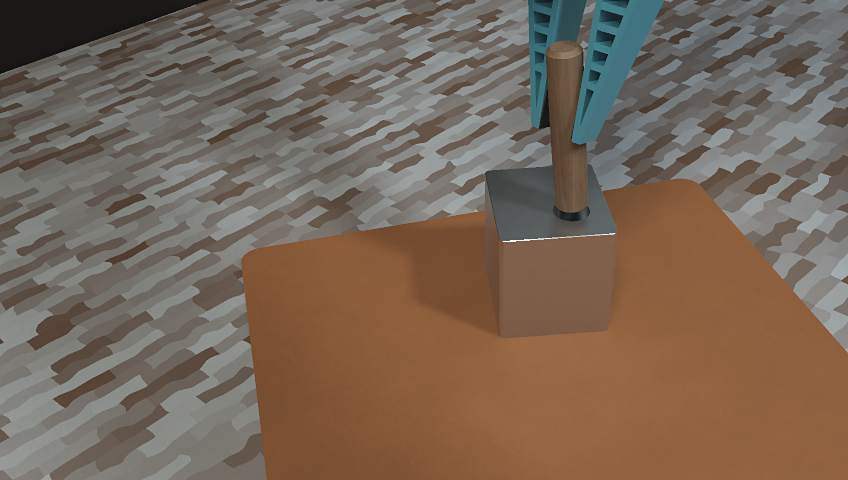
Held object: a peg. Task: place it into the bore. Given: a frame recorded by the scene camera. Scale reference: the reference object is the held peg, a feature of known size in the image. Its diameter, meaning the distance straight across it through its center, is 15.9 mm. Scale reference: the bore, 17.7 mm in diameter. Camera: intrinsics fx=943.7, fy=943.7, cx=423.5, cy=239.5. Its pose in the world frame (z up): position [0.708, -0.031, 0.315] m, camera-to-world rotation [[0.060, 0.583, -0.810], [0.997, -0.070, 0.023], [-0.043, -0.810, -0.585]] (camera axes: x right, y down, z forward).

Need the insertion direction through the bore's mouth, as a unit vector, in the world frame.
[0.00, 0.00, -1.00]
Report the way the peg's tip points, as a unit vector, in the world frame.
[0.00, 0.09, -1.00]
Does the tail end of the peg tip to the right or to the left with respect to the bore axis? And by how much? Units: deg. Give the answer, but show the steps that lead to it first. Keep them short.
Tip at [571, 205]
50 mm back along its center line: [567, 113]
If it were straight, that would be at [577, 112]
The difference has a component of 9.9 px to the left
At about 2.27 px/mm, that's 9.9 / 2.27 = 4.4 mm
Its tail end leans asin(4.4 / 50) = 5° that way, so its tip points to the right
So: Left, 5°
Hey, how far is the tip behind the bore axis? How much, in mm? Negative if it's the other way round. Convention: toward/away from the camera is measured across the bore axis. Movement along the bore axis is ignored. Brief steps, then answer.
Tip at [571, 205], bore at [571, 210]
Gap along the axis ≈ 2.9 mm
Pushed straight in, it lands at [571, 210]
Its miss has a component of 0.0 px away from the viewer
Scale that way ≈ 1.17 px/mm
Offset = 0.0 / 1.17 = 0.0 mm
So: 0.0
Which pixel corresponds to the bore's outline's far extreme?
[571, 200]
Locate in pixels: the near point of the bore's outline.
[570, 221]
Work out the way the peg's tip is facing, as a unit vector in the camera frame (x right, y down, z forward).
[0.13, 0.80, 0.58]
